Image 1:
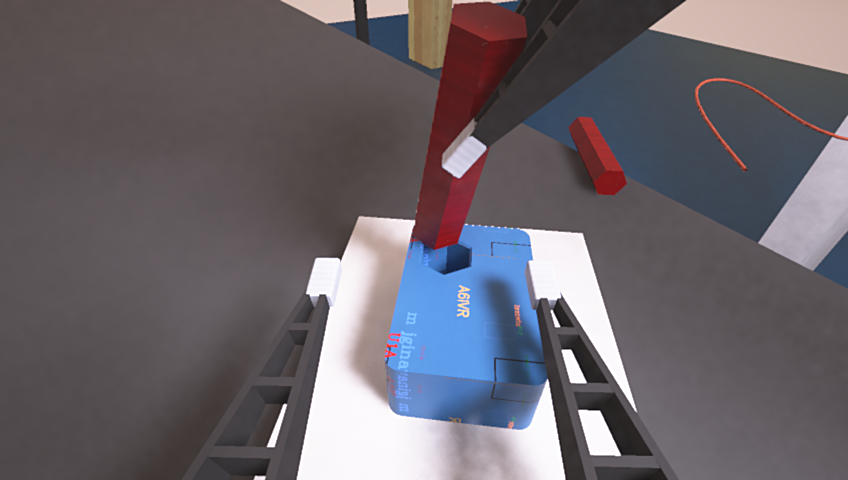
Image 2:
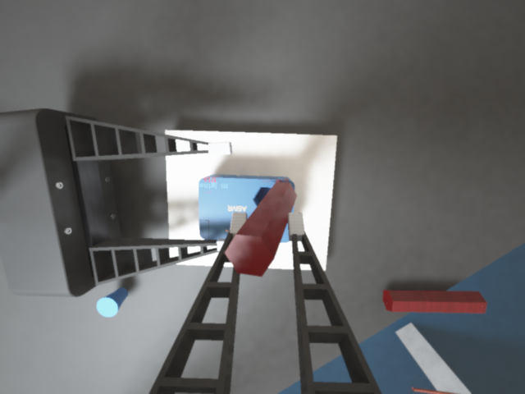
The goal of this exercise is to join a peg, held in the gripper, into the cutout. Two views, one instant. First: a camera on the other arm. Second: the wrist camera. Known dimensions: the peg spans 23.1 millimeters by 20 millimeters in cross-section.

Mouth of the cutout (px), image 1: (446, 254)
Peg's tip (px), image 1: (436, 229)
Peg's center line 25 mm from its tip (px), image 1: (446, 190)
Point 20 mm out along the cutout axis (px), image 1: (448, 216)
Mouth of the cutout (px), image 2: (267, 199)
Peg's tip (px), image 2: (282, 194)
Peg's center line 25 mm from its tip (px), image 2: (276, 205)
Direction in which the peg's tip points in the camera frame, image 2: [0.25, -0.31, 0.92]
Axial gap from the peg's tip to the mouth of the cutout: 3.8 mm
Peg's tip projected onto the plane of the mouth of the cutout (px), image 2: (282, 193)
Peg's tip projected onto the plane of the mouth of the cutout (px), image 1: (436, 235)
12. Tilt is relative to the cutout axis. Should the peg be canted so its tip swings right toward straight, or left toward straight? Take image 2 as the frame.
Left
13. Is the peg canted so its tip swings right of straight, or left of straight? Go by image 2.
Right
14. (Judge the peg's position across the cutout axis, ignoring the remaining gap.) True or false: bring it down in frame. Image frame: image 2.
True
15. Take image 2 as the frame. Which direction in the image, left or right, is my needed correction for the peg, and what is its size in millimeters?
Left, 11.9 mm
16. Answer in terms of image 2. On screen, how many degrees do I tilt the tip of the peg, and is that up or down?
7.9°, down
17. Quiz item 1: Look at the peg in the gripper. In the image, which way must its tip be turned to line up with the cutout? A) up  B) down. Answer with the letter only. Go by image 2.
B
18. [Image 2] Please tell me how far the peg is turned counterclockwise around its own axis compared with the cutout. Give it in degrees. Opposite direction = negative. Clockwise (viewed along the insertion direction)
1.5
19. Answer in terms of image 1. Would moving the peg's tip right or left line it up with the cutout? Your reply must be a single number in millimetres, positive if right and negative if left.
4.7
